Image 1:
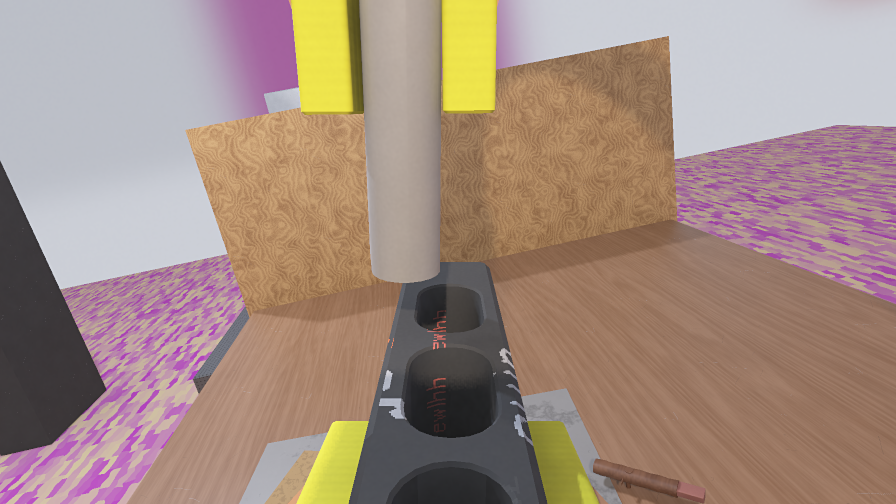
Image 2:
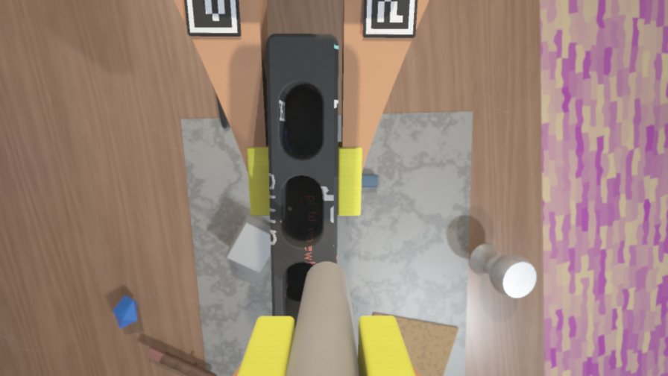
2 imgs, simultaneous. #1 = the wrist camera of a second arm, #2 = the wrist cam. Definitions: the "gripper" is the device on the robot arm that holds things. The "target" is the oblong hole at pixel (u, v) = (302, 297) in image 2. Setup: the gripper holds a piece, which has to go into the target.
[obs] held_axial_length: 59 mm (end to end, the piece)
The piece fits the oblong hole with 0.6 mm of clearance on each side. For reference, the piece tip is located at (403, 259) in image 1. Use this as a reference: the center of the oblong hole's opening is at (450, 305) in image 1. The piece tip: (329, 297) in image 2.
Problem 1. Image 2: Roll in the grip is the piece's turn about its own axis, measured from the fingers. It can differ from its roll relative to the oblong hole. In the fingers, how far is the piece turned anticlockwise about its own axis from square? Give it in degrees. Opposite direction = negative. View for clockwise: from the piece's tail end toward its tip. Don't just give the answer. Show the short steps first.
Across its tip, its midline runs from (309, 301) to (349, 294)
Square in the fingers, that would run from (308, 297) to (350, 298)
So it's rolled about 10° anticlockwise
Final answer: 10

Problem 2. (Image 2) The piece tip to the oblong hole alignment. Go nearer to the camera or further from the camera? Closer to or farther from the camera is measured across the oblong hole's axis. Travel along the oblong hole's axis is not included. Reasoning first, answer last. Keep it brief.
Image 2: tip at (329, 297), oblong hole at (302, 297)
Image 1: tip at (403, 259), oblong hole at (450, 305)
Let g be the gap along the axis, d the offset away from image 2's camera, and s the offset to the right in image 2
s ≈ 9.1 mm
In image 2 it looks -1.0 mm out along the axis: 0.44 g + 0.9 d - 0.07 s = -1.0
In image 1 it looks 9.4 mm out along the axis: 0.91 g + 0.41 d + 0.03 s = 9.4
Solving: g = 13.1 mm, d = -6.8 mm
Final answer: Further

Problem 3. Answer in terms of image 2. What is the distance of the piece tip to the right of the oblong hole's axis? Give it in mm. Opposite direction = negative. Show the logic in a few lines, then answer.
Tip at (329, 297), oblong hole at (302, 297)
Gap along the axis ≈ 12.9 mm
Pushed straight in, it lands at (329, 281)
Its miss has a component of 25.4 px to the right
Scale that way ≈ 2.79 px/mm
Offset = 25.4 / 2.79 = 9.1 mm
Final answer: 9.1

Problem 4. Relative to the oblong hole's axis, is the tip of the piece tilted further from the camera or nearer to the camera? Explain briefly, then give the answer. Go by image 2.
Tip at (329, 297)
30 mm back along its center line: (327, 351)
If it were straight, that would be at (329, 355)
The difference has a component of 3.5 px nearer to the camera
At about 3.84 px/mm, that's 3.5 / 3.84 = 0.9 mm
Its tail end leans asin(0.9 / 30) = 2° that way, so its tip points further from the camera
Final answer: Further

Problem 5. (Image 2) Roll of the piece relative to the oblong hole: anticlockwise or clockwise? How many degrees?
10 deg anticlockwise
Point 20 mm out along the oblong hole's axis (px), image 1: (450, 219)
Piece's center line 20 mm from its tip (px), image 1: (401, 161)
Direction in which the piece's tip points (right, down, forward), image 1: [-0.01, 0.94, 0.33]
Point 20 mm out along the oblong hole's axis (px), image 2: (297, 326)
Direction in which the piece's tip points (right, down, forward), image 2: [0.00, -0.12, 0.99]
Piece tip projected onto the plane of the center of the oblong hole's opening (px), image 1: (405, 316)

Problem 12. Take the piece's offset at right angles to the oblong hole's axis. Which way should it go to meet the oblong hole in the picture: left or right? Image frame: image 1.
Right

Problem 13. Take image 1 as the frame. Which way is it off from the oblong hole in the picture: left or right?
Left

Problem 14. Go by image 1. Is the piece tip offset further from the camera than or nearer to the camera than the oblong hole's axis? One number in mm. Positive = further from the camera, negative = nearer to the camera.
-5.5
